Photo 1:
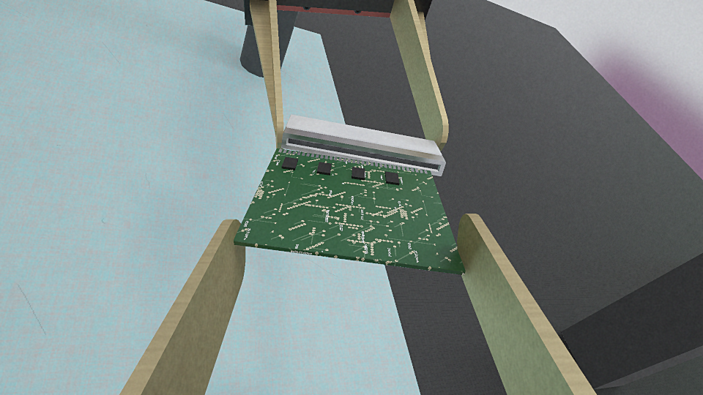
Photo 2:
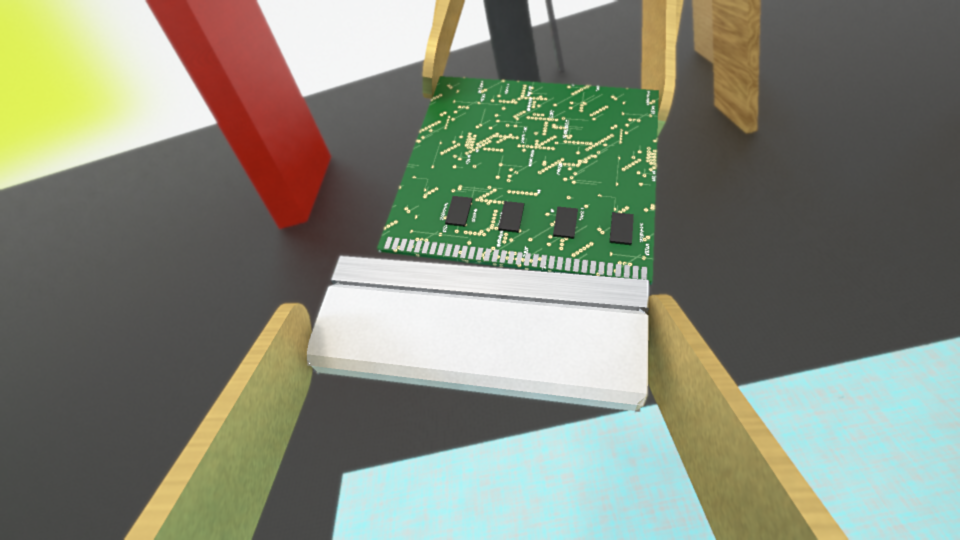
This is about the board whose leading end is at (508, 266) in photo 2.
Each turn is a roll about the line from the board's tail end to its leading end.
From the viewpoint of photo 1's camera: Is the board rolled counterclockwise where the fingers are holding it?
no

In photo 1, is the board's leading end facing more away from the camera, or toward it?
away
